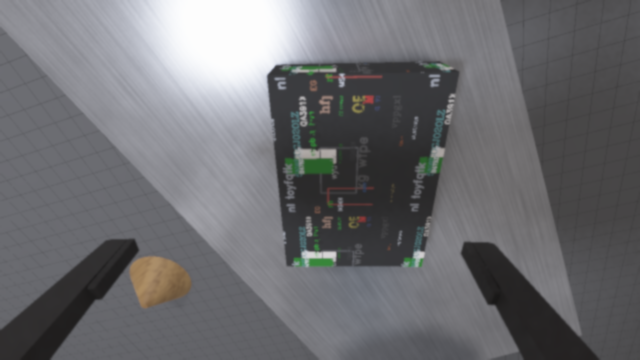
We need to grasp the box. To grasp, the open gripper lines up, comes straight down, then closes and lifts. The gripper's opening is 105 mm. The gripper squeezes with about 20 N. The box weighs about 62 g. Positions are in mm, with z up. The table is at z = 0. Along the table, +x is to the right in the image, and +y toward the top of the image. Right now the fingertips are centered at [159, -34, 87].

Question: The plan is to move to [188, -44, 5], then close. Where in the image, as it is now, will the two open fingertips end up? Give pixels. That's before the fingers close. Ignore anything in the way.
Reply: [269, 161] and [453, 161]

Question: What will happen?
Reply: It's held firmly, and lifts cleanly.
